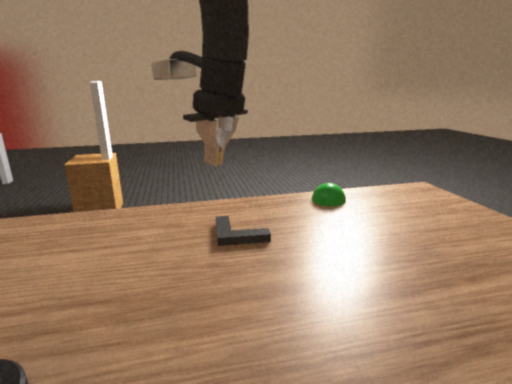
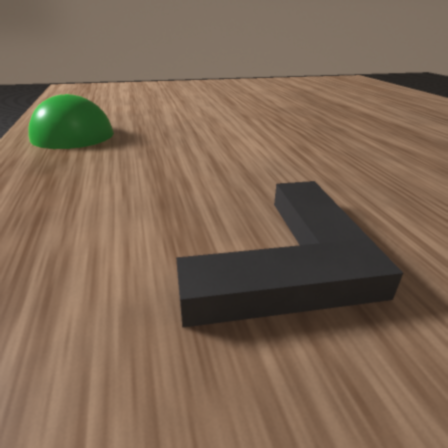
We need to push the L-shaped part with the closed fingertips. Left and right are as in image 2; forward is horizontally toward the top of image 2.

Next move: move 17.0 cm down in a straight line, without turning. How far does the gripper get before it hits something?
About 14.1 cm
